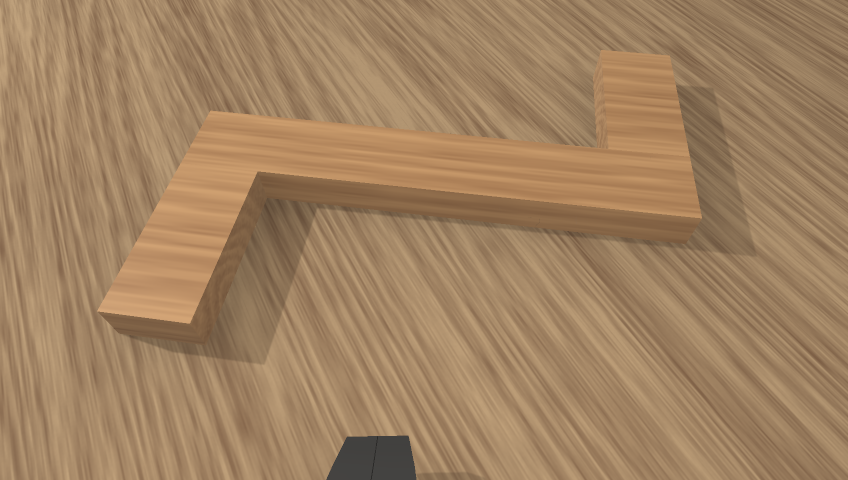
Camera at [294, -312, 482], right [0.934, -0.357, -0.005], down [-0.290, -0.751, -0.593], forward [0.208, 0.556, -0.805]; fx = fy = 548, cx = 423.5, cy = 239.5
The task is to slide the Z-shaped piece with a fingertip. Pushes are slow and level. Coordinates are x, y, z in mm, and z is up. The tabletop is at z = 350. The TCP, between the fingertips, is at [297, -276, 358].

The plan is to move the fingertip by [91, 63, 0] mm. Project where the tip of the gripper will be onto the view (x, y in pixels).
[590, 151]

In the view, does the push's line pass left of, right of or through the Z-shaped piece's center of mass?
Right of it

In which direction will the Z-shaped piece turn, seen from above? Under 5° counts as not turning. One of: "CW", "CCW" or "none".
CCW
